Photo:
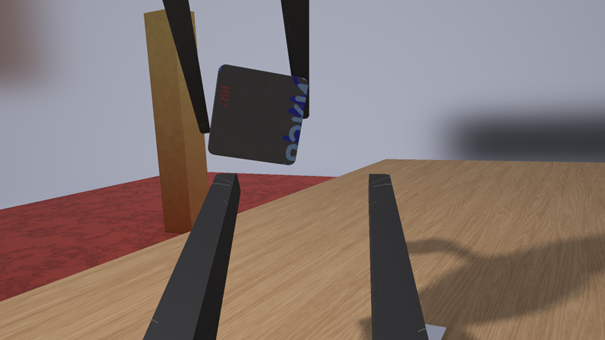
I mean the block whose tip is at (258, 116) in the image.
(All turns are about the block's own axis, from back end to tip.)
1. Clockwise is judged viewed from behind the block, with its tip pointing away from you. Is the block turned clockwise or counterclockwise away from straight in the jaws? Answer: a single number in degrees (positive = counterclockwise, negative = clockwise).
17

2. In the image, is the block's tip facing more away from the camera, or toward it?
toward
